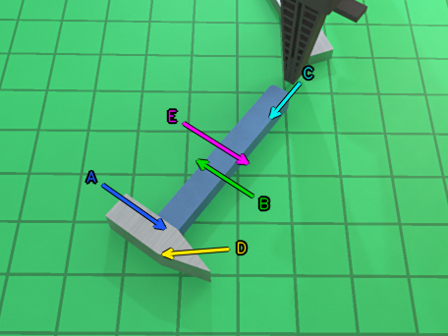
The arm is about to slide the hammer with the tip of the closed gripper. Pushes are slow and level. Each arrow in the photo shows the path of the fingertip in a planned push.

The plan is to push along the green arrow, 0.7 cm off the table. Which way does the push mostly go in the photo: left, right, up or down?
left

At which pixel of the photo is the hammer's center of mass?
(162, 227)

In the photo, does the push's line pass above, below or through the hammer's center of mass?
Above it

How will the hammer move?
It slides, and turns counterclockwise by about 25° (seen from above).
